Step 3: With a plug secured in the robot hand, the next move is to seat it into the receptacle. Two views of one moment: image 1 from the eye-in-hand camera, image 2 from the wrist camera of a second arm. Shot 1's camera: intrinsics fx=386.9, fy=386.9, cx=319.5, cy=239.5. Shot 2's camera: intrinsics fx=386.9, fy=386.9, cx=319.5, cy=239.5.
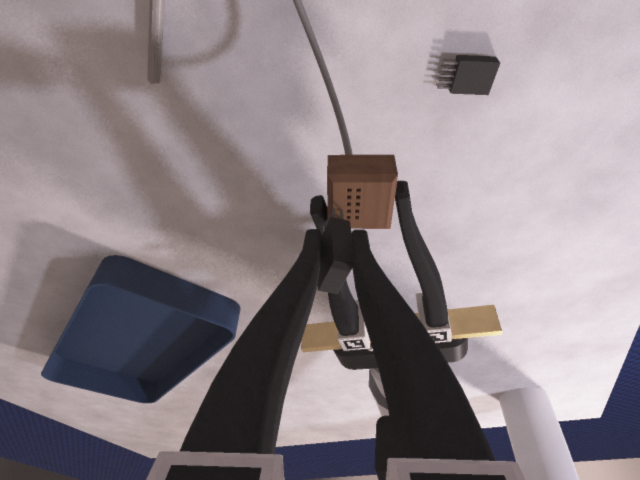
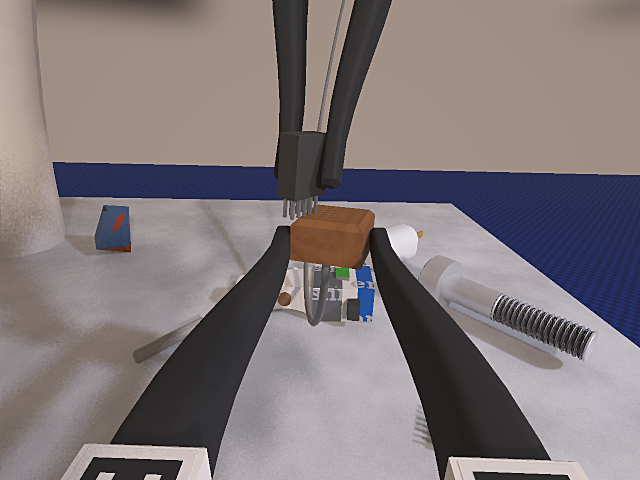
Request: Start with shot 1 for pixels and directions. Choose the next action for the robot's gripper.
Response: Swing the plug's back end 4° left, pivoting on its tip. Twist it 19° counterclockwise, as seen from its back end. Move the plug 9 mm right and 9 mm towards the camera. Then slide it straight in.
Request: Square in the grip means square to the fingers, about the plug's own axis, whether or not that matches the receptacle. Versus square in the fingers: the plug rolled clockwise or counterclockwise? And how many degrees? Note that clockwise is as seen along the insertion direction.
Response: clockwise, 19°
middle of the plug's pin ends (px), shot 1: [331, 221]
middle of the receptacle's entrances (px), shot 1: [353, 204]
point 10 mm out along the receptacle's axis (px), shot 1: [353, 220]
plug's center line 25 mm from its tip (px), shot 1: [334, 267]
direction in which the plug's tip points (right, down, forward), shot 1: [-0.03, -0.71, 0.70]
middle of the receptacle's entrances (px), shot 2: [328, 212]
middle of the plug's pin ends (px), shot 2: [300, 214]
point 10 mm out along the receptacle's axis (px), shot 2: [329, 187]
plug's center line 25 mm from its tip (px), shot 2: [305, 147]
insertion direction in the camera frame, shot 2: [-0.03, 0.95, 0.32]
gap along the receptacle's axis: 0 mm
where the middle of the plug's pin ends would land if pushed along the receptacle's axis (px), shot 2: [300, 215]
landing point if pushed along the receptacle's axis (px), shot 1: [331, 221]
